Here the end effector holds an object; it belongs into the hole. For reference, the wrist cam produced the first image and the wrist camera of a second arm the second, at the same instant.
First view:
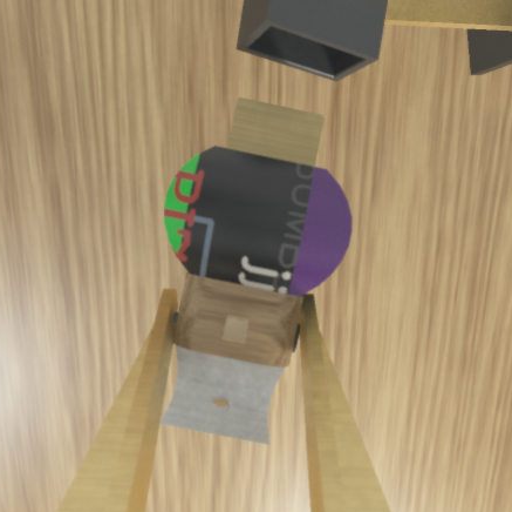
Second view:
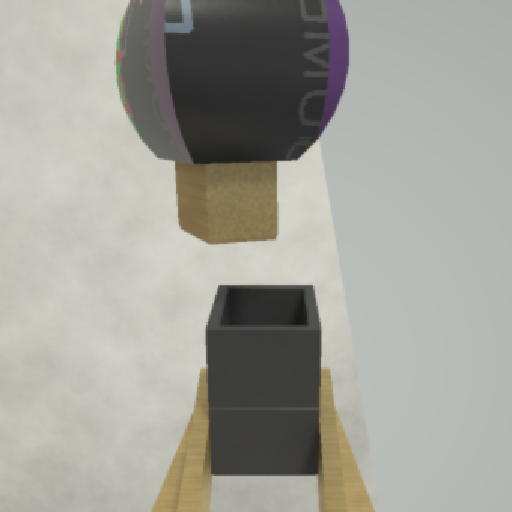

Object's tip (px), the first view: [280, 113]
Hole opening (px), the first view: [305, 54]
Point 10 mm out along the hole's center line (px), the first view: [297, 103]
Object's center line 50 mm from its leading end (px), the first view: [233, 343]
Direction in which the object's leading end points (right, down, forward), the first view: [0.20, -0.98, -0.02]
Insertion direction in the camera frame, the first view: [0.15, -0.99, -0.02]
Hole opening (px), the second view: [264, 304]
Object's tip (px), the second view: [225, 234]
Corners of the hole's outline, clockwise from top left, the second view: [228, 287], [303, 287], [308, 325], [219, 325]
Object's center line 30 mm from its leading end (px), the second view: [216, 18]
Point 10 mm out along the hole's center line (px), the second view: [264, 241]
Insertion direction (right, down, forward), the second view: [0.00, 0.93, 0.36]
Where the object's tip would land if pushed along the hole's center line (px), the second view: [227, 302]
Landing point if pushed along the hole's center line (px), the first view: [288, 61]
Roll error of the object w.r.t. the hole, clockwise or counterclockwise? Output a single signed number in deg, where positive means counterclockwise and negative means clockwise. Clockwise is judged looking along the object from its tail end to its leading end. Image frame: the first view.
21.1
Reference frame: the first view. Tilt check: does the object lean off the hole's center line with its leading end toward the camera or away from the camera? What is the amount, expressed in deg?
0.0°
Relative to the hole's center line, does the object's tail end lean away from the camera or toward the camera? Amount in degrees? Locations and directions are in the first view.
0.0°
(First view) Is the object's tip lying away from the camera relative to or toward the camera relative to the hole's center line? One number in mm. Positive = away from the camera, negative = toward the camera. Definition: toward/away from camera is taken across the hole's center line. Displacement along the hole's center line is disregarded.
5.1
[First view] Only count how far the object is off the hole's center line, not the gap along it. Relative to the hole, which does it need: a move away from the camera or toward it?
toward
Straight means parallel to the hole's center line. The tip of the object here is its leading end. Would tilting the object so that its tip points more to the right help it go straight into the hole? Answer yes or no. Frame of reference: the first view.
no
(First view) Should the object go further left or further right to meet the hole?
right
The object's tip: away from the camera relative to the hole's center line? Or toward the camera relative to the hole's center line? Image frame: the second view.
Away
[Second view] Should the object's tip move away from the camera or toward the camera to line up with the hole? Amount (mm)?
Toward, 1.3 mm
